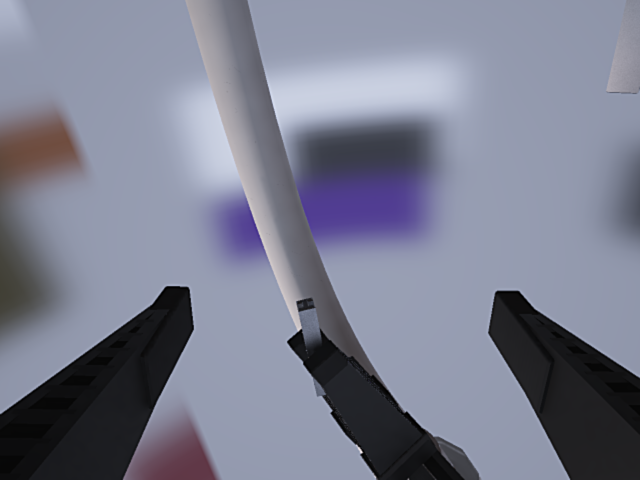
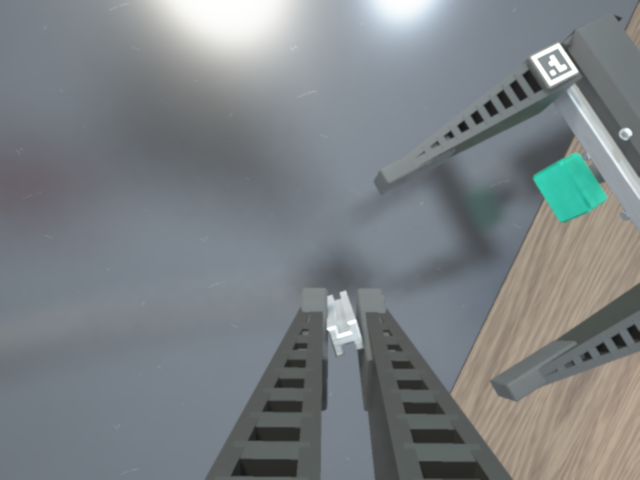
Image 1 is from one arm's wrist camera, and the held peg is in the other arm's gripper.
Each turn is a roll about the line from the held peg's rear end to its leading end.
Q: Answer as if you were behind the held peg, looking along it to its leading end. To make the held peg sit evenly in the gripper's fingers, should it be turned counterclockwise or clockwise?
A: clockwise
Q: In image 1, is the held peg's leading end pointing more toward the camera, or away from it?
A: toward
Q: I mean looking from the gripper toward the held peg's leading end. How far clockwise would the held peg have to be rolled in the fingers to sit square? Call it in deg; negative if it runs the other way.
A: 18
